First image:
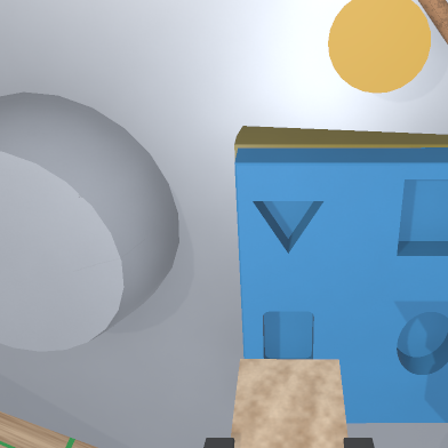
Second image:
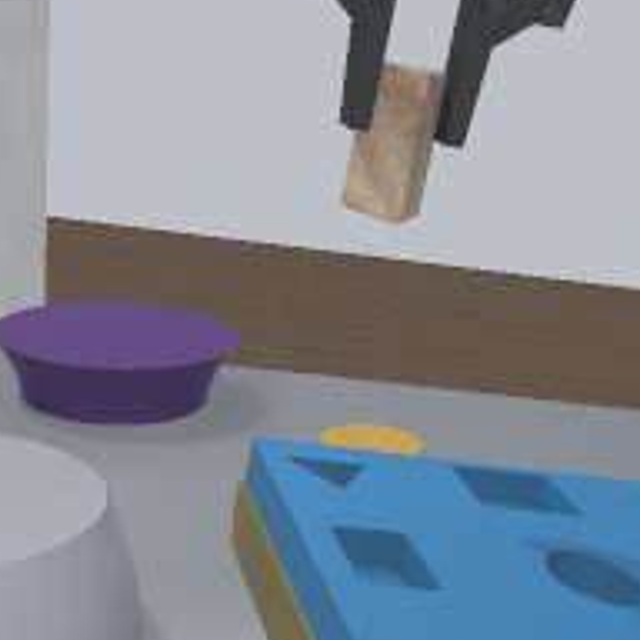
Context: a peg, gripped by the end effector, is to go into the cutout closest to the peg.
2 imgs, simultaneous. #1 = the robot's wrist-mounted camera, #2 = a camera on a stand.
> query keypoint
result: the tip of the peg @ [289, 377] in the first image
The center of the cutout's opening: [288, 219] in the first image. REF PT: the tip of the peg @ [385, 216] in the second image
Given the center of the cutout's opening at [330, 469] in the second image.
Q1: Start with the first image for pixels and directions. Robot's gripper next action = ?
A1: It's lined up and straight, so slide it straight in.
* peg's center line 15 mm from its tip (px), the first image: [289, 436]
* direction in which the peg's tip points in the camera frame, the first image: [0.00, -0.41, 0.91]
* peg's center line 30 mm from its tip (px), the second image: [408, 101]
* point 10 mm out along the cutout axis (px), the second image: [338, 435]
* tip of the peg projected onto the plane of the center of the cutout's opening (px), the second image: [331, 469]
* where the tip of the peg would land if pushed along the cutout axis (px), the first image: [288, 219]
